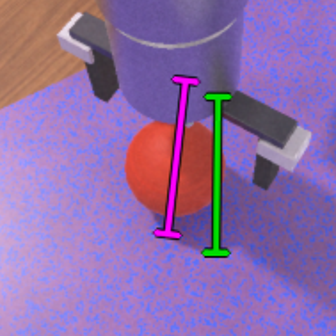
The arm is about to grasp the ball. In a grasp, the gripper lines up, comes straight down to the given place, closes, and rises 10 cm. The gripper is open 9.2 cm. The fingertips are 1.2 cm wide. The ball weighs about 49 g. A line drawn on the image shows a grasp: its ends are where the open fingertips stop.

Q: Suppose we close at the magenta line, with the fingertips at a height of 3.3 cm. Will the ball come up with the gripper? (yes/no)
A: yes
